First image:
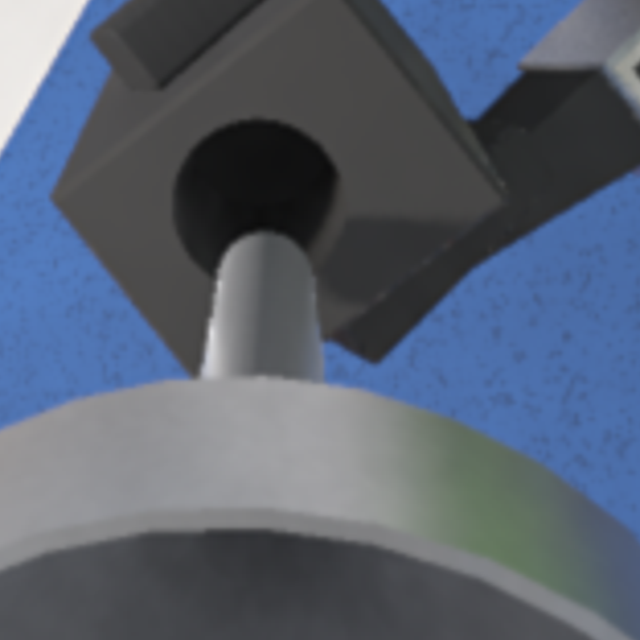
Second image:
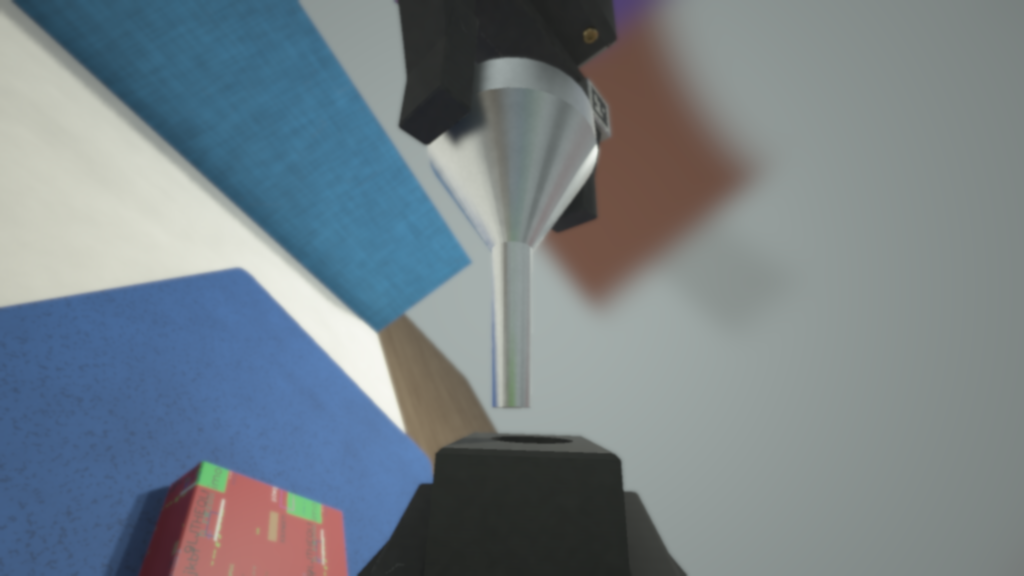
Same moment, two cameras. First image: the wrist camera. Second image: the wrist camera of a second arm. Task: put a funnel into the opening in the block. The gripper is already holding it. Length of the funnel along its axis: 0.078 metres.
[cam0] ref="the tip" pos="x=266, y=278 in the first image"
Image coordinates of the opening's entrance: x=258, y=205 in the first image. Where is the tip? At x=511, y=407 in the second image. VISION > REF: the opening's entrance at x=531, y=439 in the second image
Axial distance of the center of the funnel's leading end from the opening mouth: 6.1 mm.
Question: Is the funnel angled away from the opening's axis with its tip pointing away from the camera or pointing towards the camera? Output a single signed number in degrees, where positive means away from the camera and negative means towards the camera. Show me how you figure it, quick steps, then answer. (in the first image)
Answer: If it were straight, the funnel would be seen about 20° from end-on
It's seen about 23° from end-on
Its tail end leans 23 - 20 = 3° away from the camera, so its tip points towards the camera
Final answer: -3

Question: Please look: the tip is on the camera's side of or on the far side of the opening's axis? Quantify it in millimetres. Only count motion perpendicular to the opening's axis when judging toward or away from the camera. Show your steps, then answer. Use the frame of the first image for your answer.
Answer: The first image: tip at x=266, y=278, opening at x=258, y=205
The second image: tip at x=511, y=407, opening at x=531, y=439
Let g be the gap along the axis, d the offset away from the first image's camera, and s the offset to the right in the first image
s ≈ 0.7 mm
In the first image it looks 6.6 mm out along the axis: 0.3 g + 0.95 d - 0.01 s = 6.6
In the second image it looks 6.3 mm out along the axis: 1.0 g + 0.05 d - 0.06 s = 6.3
Solving: g = 6.1 mm, d = 5.0 mm
Final answer: Far side, 5.0 mm
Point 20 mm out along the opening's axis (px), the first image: x=258, y=280
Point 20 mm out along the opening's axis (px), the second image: x=531, y=343
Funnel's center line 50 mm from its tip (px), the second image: x=512, y=216
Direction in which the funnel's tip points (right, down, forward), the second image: [0.00, 0.93, -0.37]
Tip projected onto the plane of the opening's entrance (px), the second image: x=510, y=437
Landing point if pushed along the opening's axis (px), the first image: x=265, y=255
